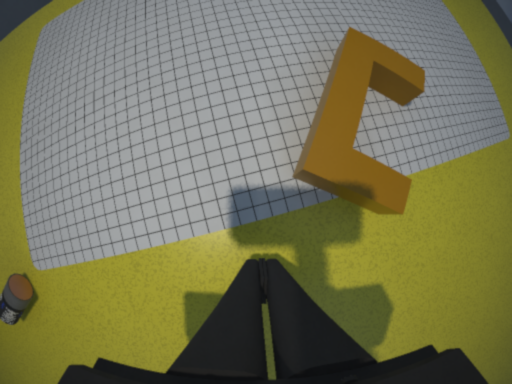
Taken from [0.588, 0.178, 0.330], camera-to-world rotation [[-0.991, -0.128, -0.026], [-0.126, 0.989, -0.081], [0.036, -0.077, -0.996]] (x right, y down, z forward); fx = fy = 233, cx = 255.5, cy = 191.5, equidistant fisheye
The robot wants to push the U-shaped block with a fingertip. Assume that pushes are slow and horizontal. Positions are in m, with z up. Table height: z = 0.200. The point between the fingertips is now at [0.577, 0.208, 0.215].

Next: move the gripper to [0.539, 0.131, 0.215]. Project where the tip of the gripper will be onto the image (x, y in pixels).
[346, 135]

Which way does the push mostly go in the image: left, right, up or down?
up

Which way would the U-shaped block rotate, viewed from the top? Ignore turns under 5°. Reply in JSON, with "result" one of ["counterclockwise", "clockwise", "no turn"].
{"result": "no turn"}

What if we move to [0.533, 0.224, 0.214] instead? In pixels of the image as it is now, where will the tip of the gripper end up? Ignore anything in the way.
[337, 303]
